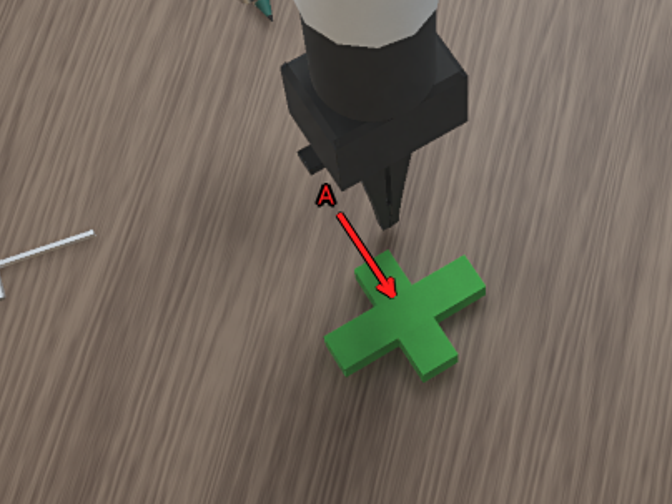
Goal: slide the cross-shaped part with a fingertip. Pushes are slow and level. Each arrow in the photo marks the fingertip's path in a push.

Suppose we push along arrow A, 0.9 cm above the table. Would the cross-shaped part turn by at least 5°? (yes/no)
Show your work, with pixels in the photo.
The push goes from (339, 215) to (392, 294).
In the photo, it goes mostly down.
The center of mass is at (405, 315).
The push's line passes through the center of mass.
Pushing down, through the center of mass, slides it with almost no turn.
Answer: no
